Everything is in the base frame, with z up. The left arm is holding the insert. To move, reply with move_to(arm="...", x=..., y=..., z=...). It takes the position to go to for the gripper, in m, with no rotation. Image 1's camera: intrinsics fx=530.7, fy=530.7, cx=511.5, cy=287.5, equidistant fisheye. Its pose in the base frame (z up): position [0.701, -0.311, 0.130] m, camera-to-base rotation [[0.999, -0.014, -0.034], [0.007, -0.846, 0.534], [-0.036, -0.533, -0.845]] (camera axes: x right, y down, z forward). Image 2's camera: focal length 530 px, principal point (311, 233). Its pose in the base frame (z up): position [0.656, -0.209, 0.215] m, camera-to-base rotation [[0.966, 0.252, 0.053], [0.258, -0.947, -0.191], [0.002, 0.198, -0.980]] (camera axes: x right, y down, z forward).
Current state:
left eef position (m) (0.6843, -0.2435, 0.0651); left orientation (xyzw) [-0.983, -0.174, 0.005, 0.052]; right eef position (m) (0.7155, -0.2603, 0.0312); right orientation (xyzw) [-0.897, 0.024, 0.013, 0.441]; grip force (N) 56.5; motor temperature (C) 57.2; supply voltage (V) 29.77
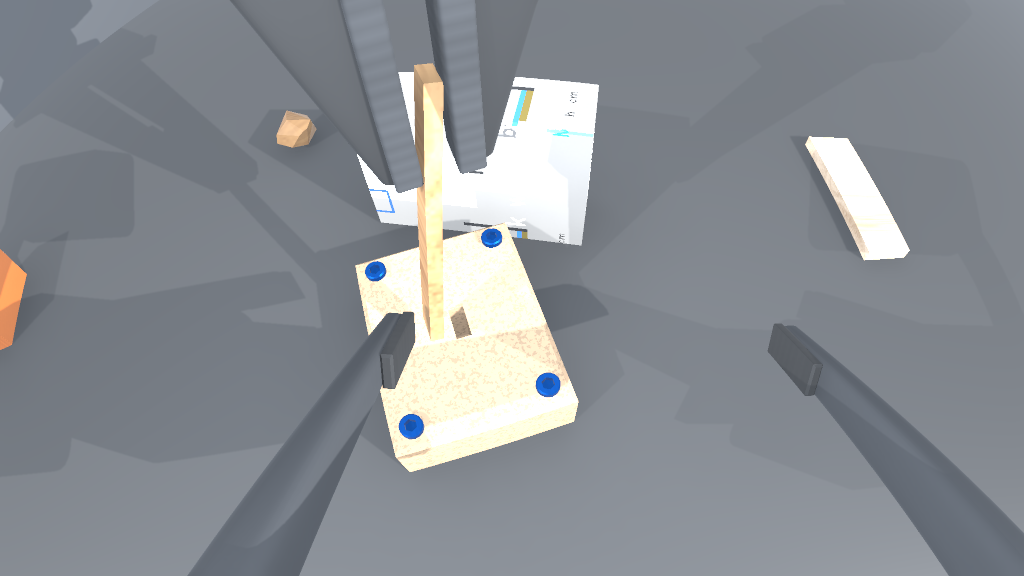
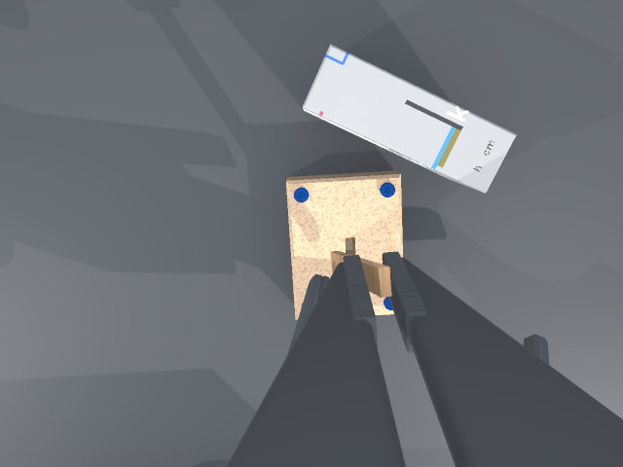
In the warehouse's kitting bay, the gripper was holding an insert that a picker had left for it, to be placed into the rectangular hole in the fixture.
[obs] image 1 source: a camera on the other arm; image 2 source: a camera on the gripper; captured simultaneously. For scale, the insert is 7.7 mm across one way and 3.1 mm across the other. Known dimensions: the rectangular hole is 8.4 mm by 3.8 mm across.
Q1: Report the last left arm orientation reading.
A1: [-0.983, -0.174, 0.005, 0.052]
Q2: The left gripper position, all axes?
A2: (0.6843, -0.2435, 0.0651)
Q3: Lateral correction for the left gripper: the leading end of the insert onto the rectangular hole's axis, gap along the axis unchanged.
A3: move_to(arm="left", x=0.6894, y=-0.2386, z=0.0651)
